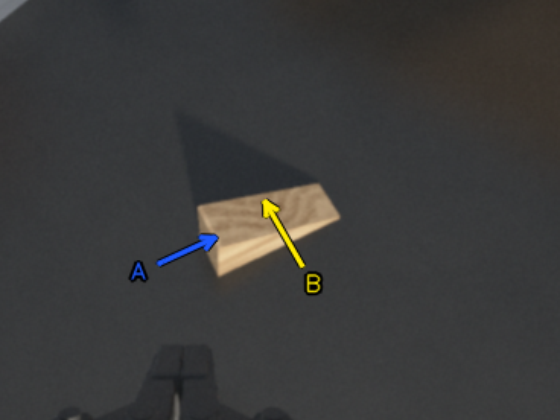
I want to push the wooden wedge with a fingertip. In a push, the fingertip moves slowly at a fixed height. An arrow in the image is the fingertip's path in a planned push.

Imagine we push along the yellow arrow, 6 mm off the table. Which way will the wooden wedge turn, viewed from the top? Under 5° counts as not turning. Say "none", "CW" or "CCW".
CCW

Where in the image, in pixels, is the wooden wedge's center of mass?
[254, 227]

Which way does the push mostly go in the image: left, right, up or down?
up
